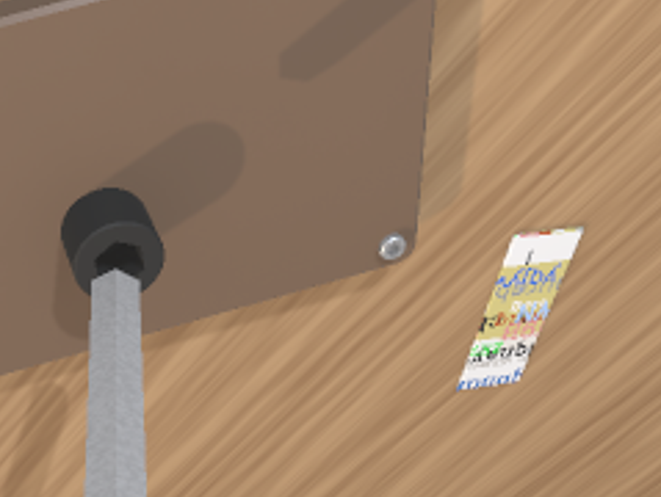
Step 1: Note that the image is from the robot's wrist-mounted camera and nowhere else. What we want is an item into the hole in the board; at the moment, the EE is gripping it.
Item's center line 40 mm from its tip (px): (115, 470)
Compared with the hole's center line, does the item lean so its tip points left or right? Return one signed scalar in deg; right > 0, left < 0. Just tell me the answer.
11.1
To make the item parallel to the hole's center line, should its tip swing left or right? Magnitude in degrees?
Left, 11.1°
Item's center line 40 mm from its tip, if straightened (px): (191, 484)
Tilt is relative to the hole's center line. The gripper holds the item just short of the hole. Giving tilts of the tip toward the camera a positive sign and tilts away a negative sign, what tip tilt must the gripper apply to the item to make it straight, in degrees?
+8.9°
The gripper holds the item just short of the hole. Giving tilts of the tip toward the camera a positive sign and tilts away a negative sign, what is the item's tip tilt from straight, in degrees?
-8.9°
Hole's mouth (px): (119, 264)
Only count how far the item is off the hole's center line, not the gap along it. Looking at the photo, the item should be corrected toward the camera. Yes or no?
No
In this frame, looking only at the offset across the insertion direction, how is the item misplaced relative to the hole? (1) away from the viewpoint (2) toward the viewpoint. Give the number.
2
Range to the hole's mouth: 16.1 cm
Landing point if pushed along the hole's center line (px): (97, 246)
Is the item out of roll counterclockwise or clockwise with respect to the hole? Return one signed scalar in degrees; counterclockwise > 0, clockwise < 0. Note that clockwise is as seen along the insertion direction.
-10.0
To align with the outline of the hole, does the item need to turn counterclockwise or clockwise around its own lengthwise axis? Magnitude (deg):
Counterclockwise, 10.0°
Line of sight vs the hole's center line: 37.2°
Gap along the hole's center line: 12 mm
